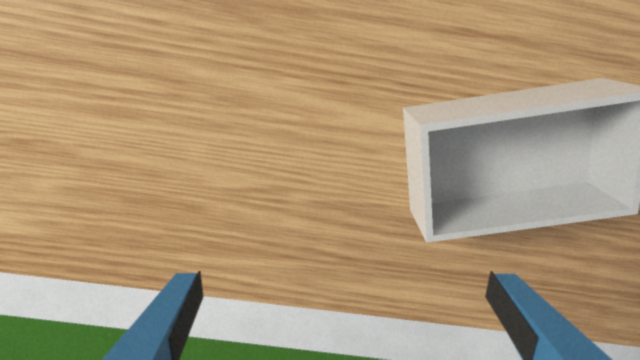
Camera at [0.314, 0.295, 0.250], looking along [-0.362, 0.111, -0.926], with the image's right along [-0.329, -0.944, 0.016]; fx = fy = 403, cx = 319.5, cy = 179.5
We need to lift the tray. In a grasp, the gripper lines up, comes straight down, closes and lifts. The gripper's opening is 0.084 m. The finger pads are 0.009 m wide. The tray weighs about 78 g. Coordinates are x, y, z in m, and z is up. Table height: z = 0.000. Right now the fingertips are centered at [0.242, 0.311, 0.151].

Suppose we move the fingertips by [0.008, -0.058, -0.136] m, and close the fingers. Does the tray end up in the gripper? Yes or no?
No
